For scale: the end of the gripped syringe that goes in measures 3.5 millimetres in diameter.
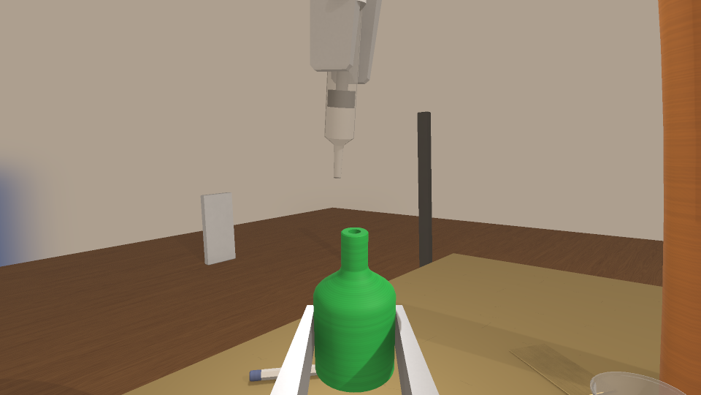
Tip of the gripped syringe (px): (337, 177)
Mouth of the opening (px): (354, 231)
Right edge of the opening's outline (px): (360, 231)
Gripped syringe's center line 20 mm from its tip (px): (339, 125)
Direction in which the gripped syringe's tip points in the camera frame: [-0.06, 0.97, 0.24]
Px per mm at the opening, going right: 2.8
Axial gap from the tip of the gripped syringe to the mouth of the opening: 17.0 mm
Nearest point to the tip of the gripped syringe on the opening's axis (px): (354, 185)
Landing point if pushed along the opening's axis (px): (337, 220)
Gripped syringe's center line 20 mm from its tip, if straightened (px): (336, 125)
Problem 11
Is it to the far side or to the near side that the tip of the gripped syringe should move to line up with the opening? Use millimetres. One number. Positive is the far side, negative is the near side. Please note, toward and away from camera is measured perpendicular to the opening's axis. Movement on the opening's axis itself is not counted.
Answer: -13.4
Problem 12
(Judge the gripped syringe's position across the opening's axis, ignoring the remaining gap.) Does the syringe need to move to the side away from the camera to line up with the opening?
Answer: No
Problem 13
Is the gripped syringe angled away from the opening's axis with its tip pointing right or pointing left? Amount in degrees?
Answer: Left, 4°
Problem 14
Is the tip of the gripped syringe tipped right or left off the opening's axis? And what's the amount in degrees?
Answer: Left, 4°
